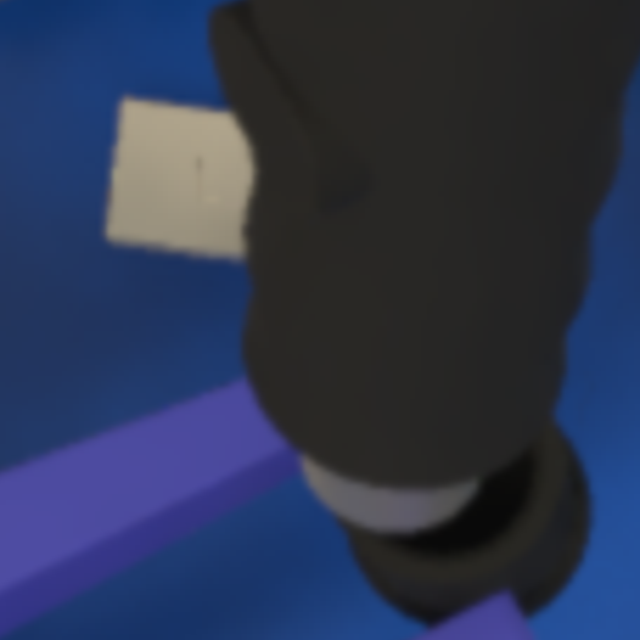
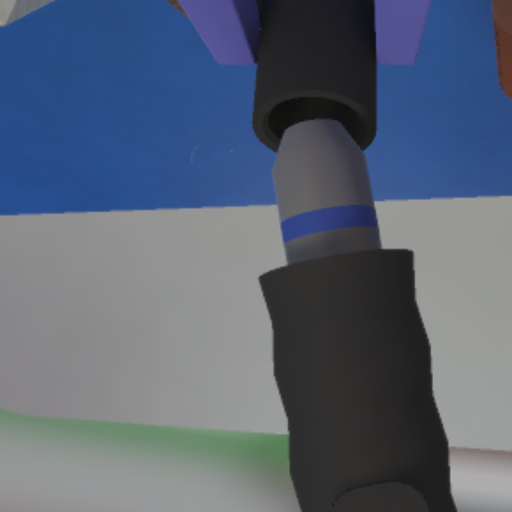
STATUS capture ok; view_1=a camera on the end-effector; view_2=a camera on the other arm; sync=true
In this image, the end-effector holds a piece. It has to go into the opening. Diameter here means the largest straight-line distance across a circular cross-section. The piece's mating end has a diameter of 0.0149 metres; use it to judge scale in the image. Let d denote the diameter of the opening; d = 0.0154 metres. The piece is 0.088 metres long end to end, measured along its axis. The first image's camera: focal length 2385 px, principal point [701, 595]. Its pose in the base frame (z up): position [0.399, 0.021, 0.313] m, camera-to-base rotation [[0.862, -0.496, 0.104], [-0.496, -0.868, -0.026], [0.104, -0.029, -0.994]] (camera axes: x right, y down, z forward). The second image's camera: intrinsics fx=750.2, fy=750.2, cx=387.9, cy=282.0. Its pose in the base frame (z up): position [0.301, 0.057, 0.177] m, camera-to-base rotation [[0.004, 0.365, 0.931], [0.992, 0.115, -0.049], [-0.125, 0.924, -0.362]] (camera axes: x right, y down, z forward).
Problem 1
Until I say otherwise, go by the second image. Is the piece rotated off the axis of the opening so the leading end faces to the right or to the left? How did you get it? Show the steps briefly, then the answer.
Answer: Leading end at [312, 129]
50 mm back along its center line: [367, 447]
If it were straight, that would be at [297, 449]
The difference has a component of 74.3 px to the right
At about 7.11 px/mm, that's 74.3 / 7.11 = 10.5 mm
Its tail end leans asin(10.5 / 50) = 12° that way, so its leading end points to the left
Answer: Left

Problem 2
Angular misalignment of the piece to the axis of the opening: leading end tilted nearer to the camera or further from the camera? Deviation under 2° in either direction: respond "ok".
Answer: Nearer

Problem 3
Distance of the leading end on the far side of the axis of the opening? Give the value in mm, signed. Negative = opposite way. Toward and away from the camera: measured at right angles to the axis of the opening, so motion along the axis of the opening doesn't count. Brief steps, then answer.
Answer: Leading end at [312, 129], opening at [314, 128]
Gap along the axis ≈ 3.4 mm
Pushed straight in, it lands at [313, 111]
Its miss has a component of 17.0 px nearer to the camera
Scale that way ≈ 3.63 px/mm
Offset = 17.0 / 3.63 = 4.7 mm
Answer: -4.7

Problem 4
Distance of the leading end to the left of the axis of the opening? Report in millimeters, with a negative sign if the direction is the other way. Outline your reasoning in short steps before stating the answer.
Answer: Leading end at [312, 129], opening at [314, 128]
Gap along the axis ≈ 3.4 mm
Pushed straight in, it lands at [313, 111]
Its miss has a component of 1.8 px to the left
Scale that way ≈ 6.21 px/mm
Offset = 1.8 / 6.21 = 0.3 mm
Answer: 0.3
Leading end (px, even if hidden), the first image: [388, 480]
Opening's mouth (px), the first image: [443, 462]
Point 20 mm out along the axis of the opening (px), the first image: [418, 416]
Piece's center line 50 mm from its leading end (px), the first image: [434, 127]
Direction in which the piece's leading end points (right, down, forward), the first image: [-0.18, 0.41, 0.89]
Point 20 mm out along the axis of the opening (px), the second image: [309, 237]
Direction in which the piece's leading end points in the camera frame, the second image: [-0.18, -0.98, 0.10]
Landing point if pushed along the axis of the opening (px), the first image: [393, 487]

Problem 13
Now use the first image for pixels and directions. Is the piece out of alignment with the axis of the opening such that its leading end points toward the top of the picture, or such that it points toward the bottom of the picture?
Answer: Down
